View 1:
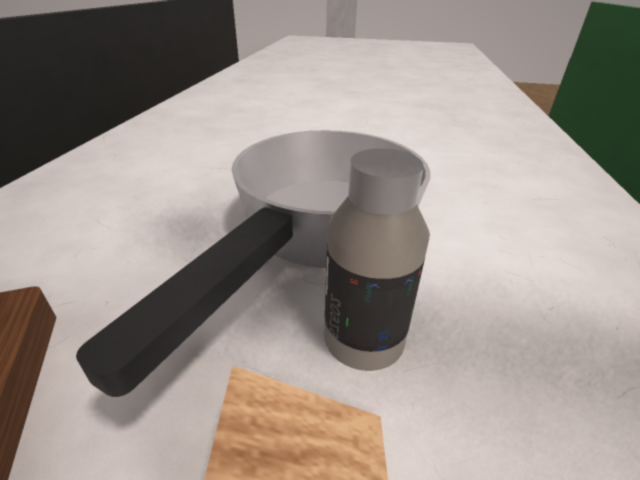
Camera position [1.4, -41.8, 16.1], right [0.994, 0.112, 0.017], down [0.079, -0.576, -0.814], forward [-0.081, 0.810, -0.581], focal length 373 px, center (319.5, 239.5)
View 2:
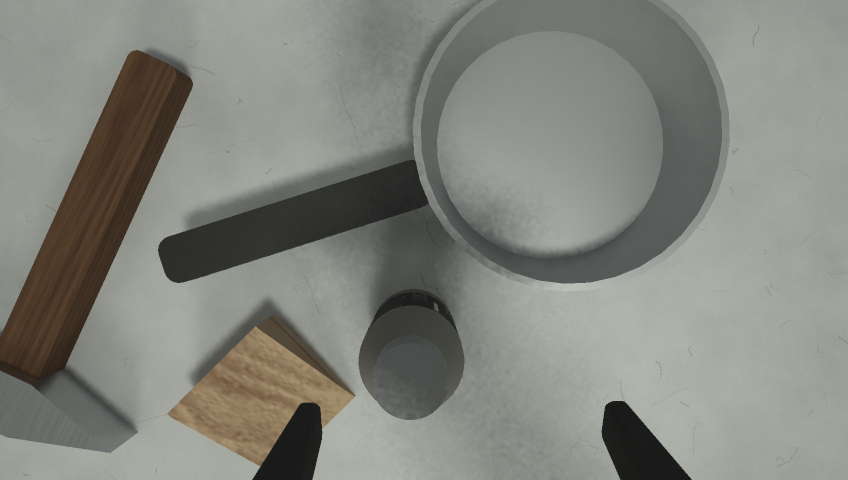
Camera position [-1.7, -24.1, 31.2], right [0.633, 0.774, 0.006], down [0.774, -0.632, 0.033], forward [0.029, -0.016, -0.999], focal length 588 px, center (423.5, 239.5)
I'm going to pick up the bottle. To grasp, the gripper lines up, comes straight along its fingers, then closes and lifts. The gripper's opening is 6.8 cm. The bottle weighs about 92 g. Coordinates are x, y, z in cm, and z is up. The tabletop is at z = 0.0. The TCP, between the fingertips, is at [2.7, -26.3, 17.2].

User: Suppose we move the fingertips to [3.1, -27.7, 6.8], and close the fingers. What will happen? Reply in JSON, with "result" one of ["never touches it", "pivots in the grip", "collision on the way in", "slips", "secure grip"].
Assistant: {"result": "secure grip"}
